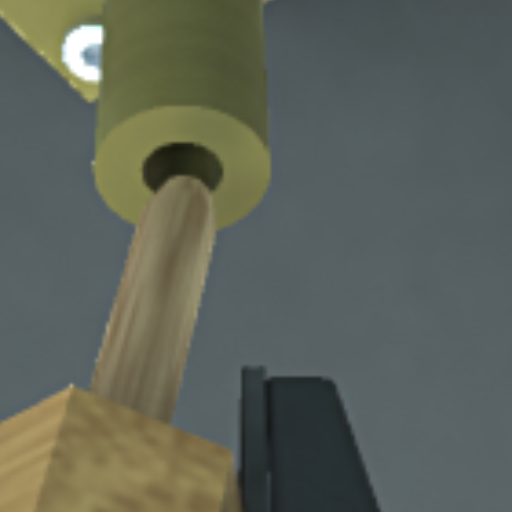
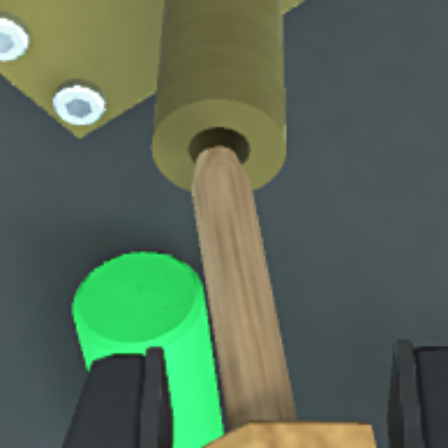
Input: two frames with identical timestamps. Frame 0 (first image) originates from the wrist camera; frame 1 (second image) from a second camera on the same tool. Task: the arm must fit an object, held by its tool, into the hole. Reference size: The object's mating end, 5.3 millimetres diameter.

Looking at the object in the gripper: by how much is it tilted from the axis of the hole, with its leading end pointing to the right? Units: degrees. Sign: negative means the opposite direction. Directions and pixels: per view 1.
9
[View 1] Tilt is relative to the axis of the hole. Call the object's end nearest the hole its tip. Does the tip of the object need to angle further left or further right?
Further left
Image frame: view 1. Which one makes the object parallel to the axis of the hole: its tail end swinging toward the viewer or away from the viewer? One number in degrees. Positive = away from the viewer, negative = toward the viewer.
8
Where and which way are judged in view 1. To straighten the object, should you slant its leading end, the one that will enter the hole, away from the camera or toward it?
toward
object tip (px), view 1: (185, 196)
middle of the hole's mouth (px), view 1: (182, 172)
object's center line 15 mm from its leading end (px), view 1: (149, 333)
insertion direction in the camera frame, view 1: [0.00, -0.66, 0.75]
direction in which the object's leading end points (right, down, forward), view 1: [0.15, -0.54, 0.82]
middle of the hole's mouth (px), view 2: (219, 149)
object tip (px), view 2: (216, 159)
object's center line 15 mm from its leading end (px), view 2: (240, 298)
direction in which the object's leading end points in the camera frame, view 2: [-0.18, -0.78, 0.60]
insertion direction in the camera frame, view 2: [-0.03, -0.70, 0.71]
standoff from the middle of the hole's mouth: 1.8 mm
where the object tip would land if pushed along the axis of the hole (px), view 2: (216, 145)
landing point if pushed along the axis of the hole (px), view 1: (185, 178)
